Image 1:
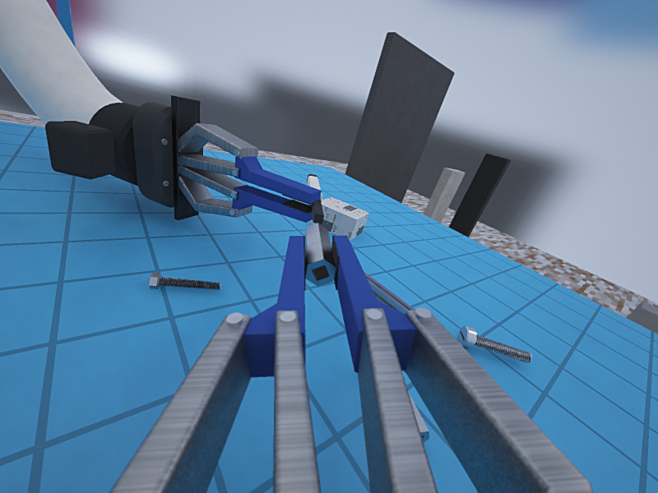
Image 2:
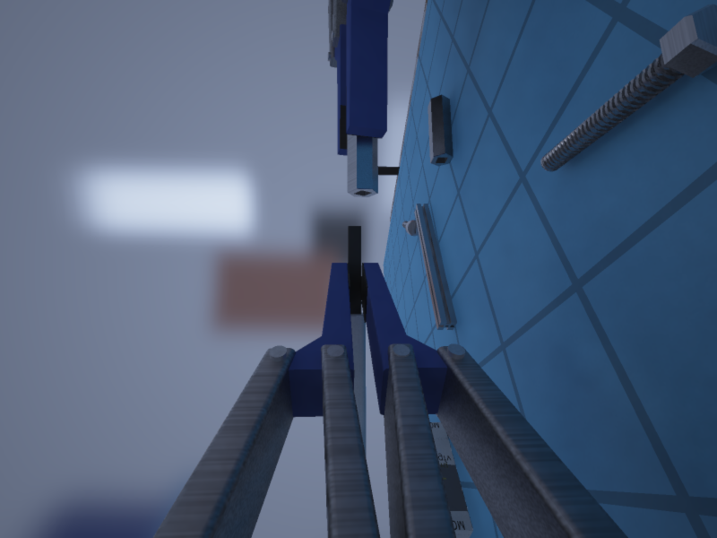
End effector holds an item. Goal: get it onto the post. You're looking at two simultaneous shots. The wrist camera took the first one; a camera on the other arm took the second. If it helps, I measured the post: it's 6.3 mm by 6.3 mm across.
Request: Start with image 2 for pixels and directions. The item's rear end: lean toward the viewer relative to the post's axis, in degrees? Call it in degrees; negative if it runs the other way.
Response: 0
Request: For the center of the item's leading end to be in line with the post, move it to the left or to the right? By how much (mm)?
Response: 4 mm left
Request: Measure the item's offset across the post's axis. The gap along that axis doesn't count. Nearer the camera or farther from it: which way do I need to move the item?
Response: Farther from it.
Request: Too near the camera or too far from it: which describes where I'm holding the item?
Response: Too near the camera.
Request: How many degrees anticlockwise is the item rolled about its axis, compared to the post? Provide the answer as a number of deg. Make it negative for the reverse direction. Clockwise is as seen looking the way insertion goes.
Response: +32
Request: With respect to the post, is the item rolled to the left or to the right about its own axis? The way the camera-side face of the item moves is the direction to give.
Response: Right
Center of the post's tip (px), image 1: (318, 219)
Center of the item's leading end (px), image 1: (316, 234)
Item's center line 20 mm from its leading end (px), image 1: (317, 248)
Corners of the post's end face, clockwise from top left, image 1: (314, 213), (324, 215), (322, 224), (312, 222)
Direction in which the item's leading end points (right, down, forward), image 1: [-0.07, -0.44, 0.90]
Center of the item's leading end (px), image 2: (362, 193)
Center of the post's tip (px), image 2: (354, 227)
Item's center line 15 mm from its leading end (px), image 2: (362, 163)
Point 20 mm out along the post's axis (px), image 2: (354, 187)
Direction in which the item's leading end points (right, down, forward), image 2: [0.00, 1.00, -0.05]
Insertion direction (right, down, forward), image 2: [0.00, 1.00, -0.05]
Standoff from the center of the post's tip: 17 mm
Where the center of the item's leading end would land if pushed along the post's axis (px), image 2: (362, 226)
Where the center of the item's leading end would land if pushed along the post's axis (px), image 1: (314, 224)
